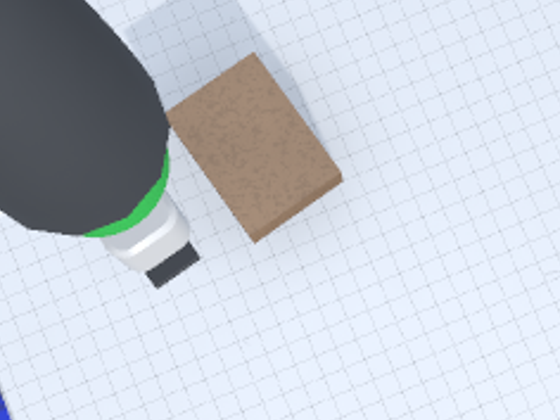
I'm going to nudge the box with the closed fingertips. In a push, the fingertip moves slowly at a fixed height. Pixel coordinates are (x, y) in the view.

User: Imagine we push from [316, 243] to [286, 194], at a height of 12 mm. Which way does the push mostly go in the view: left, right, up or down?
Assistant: up

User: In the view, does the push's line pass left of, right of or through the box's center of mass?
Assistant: Through it

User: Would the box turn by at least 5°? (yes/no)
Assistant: no
